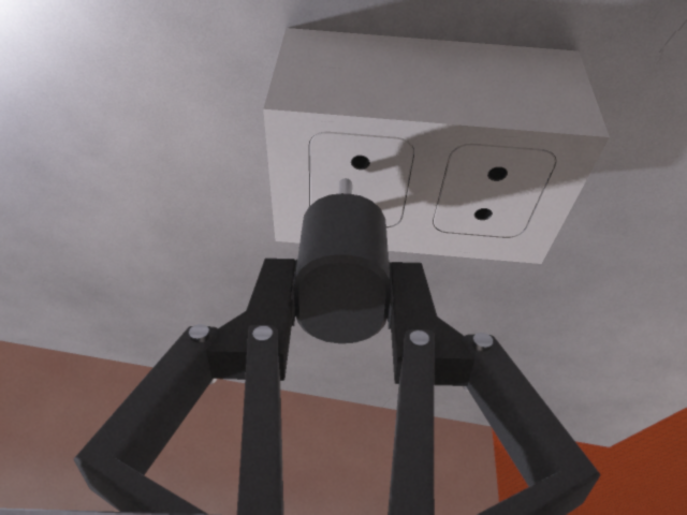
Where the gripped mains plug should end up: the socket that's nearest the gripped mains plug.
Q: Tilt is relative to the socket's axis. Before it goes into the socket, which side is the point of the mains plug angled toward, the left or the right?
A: It's angled toward the left.

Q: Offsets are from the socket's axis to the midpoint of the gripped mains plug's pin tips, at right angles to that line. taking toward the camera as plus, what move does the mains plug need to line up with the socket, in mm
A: +4 mm

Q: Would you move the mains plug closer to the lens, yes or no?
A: Yes

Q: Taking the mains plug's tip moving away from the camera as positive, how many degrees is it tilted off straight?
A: 12°

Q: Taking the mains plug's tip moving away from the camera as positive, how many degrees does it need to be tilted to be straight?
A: -12°

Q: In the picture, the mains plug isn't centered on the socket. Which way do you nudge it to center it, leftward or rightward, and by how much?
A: Rightward, 4 mm

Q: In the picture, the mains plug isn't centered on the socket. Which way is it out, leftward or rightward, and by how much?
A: Leftward, 4 mm

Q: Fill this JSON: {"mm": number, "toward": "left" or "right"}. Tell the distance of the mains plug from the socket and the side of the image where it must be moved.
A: {"mm": 4, "toward": "right"}
